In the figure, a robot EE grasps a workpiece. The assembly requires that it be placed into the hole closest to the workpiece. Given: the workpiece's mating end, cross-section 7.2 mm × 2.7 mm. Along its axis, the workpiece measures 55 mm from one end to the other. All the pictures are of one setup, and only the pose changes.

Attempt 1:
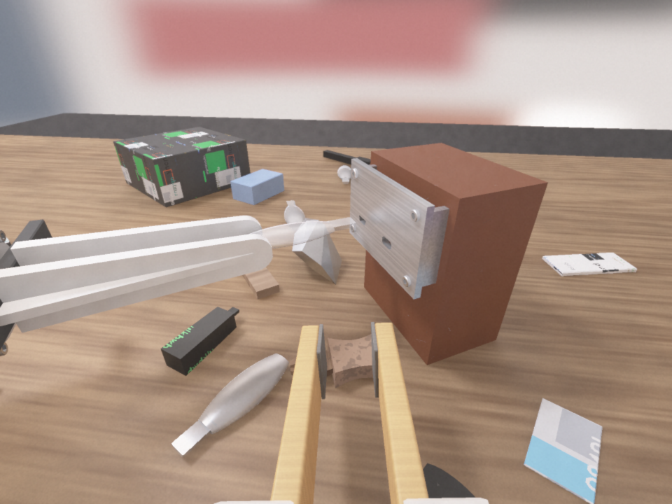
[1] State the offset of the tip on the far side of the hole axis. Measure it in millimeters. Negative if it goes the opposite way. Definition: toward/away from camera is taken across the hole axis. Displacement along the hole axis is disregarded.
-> 0.0

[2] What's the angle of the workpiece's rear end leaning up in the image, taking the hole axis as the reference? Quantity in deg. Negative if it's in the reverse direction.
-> 0.0
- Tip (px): [353, 222]
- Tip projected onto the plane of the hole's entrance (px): [362, 220]

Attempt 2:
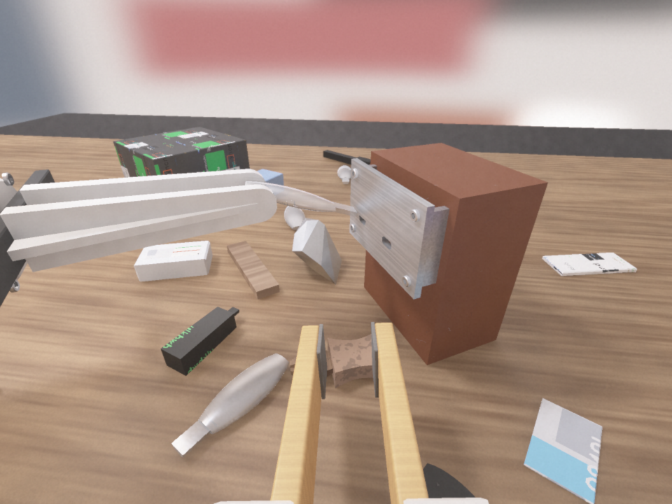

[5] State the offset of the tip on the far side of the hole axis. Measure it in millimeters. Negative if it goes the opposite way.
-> 4.4

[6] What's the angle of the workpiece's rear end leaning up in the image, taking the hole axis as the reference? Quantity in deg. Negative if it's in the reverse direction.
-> 21.2
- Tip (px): [354, 212]
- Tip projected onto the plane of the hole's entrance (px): [357, 211]

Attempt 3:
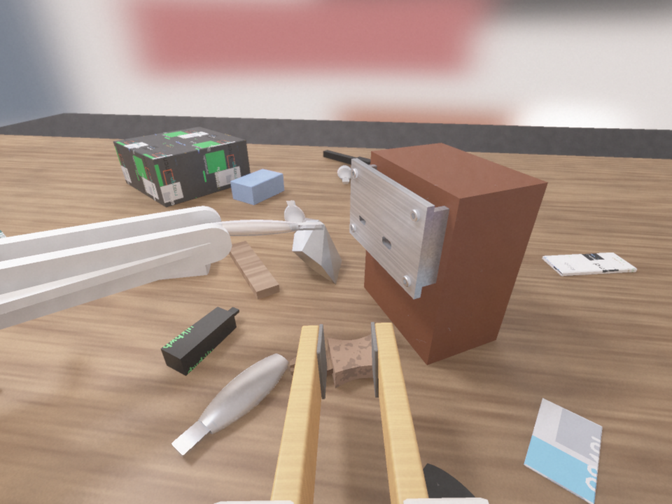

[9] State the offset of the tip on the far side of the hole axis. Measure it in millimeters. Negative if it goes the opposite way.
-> -3.6

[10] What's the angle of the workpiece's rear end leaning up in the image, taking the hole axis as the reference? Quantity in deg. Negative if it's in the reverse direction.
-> 8.8
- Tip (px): [322, 225]
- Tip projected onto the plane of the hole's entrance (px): [365, 218]

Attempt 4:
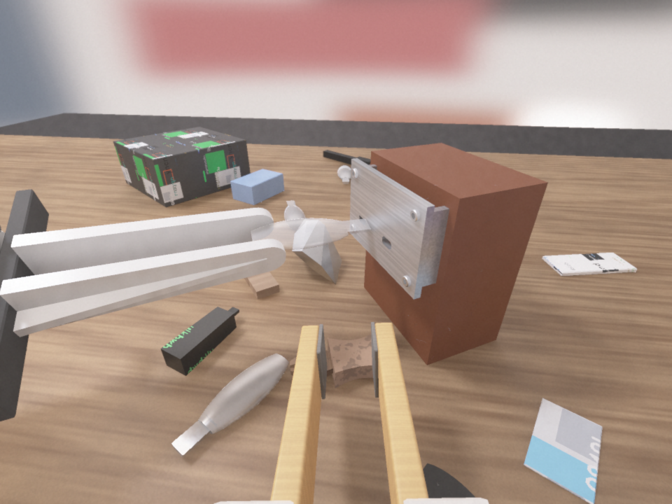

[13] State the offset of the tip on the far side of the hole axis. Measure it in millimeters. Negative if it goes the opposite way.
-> -5.8

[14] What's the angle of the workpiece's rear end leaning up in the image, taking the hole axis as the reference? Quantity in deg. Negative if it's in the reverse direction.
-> 4.0
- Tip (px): [367, 225]
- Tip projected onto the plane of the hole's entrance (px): [368, 225]
